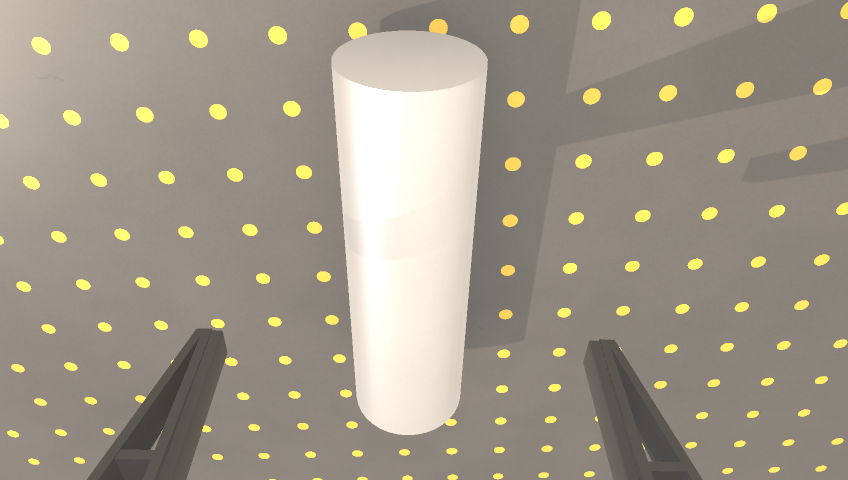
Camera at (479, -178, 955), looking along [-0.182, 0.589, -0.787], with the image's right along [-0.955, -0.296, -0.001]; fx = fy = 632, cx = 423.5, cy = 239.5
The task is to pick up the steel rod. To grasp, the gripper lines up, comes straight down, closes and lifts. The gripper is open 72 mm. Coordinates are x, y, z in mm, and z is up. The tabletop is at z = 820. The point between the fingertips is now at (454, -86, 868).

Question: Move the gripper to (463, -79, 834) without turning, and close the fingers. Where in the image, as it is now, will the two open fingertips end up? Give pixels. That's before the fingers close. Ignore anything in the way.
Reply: (218, 249) and (510, 258)

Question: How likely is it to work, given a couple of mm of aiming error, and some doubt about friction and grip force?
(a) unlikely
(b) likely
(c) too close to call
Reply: b

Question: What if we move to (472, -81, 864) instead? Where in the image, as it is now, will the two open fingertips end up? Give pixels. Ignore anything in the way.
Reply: (140, 324) and (492, 333)

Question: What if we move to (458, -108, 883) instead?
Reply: (188, 315) and (639, 328)

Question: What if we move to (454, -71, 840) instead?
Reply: (246, 297) and (536, 306)
